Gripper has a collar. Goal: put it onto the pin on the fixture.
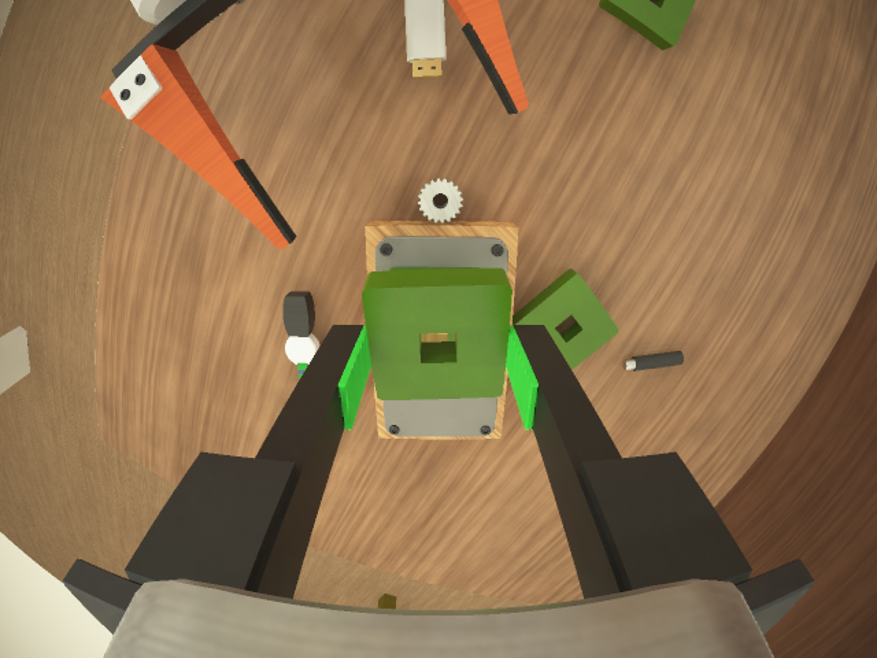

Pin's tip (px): [435, 345]
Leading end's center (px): [437, 327]
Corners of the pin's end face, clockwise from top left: [422, 334], [447, 334], [447, 356], [423, 356]
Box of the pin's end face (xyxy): [422, 334, 447, 356]
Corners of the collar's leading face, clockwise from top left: [366, 271], [506, 267], [498, 375], [380, 378]
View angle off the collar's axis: 33°
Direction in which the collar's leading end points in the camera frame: [-0.02, -0.55, 0.83]
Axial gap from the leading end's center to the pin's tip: 17.1 mm
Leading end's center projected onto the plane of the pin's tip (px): [438, 310]
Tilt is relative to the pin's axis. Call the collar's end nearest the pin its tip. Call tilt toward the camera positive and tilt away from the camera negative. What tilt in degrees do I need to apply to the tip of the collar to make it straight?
-11°
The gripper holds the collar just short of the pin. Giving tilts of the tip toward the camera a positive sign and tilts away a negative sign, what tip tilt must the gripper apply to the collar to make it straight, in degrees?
-11°
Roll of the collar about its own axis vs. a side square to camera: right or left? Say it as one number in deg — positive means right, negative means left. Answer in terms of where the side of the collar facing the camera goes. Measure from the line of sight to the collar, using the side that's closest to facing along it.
0
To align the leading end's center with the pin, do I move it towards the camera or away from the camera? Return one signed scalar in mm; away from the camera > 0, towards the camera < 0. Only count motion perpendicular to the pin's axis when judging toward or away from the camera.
+14.8
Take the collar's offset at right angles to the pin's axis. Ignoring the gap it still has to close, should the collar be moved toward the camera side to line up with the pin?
No
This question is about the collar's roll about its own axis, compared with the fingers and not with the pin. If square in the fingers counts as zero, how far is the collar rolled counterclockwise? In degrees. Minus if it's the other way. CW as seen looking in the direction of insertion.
+1
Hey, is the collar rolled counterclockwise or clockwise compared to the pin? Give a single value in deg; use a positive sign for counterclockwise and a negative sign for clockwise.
+2
